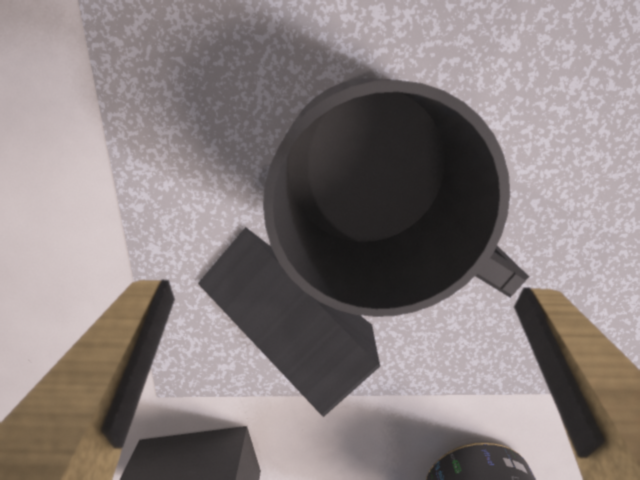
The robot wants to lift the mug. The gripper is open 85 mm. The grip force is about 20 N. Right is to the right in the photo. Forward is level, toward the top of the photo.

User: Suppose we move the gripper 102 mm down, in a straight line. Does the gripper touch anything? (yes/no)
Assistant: yes

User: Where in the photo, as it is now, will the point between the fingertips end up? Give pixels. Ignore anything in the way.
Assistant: (334, 188)

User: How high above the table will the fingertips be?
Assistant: 24 mm
